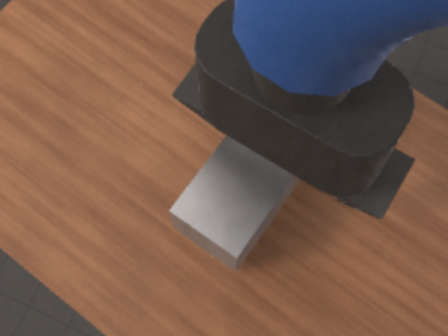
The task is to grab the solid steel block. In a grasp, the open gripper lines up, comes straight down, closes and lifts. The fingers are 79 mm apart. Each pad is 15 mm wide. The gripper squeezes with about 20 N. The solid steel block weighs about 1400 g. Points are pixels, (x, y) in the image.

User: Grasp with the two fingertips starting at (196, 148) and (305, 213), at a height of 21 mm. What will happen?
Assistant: It's held firmly, and lifts cleanly.
